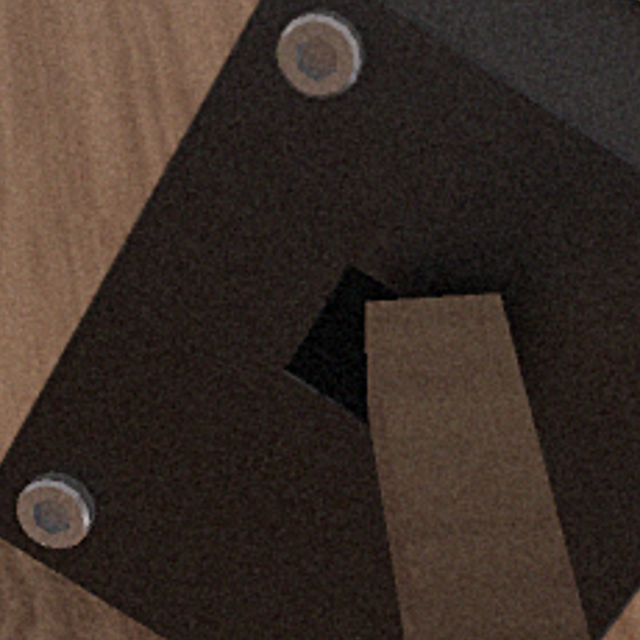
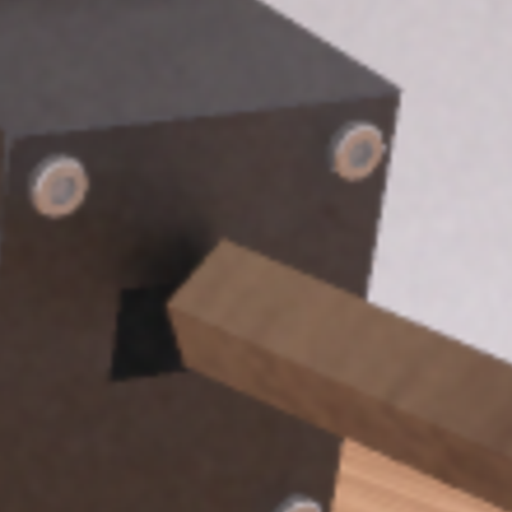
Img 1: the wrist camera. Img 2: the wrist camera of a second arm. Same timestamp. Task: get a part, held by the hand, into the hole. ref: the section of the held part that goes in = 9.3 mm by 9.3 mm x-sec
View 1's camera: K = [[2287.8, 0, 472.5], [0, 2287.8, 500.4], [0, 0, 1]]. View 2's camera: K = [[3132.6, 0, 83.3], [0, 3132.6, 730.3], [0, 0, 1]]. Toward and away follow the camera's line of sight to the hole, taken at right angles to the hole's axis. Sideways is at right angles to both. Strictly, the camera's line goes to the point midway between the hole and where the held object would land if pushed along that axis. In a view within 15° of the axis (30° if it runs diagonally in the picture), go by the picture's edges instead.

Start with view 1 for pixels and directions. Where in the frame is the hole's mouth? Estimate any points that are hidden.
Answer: [374, 355]
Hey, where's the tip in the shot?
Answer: [432, 354]
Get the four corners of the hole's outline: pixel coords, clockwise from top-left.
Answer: [349, 265], [466, 339], [398, 442], [284, 370]
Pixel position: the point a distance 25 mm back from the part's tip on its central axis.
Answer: [479, 576]
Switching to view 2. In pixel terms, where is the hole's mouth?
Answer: [157, 330]
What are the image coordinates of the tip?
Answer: [204, 302]
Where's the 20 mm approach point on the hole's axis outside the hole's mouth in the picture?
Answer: [266, 417]
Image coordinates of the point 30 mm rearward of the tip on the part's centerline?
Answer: [456, 414]
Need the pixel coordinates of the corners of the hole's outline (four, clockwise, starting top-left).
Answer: [121, 291], [205, 279], [193, 368], [110, 381]
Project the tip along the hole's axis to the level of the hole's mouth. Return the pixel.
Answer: [191, 292]
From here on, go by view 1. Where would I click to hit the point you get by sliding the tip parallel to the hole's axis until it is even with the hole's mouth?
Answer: [439, 341]
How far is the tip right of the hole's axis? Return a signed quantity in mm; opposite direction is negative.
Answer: 4
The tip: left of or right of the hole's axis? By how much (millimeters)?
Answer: right, 4 mm
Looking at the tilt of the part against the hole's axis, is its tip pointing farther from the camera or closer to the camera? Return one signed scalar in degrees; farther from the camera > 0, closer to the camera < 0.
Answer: -2
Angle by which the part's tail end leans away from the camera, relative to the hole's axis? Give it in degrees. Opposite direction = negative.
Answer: 2
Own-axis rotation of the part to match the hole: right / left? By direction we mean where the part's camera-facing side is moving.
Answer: right
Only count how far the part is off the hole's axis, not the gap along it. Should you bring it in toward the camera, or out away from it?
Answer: Out away from it
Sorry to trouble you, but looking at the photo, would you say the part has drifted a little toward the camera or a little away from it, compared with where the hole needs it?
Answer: toward
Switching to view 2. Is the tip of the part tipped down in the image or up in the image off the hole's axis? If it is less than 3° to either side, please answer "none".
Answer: down
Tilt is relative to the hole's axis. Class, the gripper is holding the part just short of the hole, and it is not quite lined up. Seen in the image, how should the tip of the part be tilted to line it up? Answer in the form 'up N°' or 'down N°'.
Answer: up 12°
